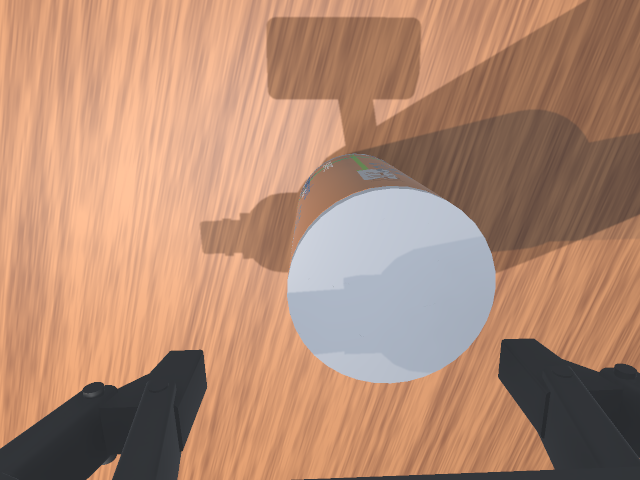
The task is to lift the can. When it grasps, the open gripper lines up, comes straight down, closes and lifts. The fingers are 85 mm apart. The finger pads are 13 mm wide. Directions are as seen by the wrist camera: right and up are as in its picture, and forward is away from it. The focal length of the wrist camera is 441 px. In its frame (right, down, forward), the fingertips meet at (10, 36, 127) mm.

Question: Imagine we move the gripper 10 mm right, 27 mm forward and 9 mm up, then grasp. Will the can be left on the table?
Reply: No

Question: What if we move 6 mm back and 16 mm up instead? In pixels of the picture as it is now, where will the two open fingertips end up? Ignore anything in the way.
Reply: (198, 318) and (507, 308)

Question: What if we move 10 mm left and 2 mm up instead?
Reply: (171, 364) and (465, 353)
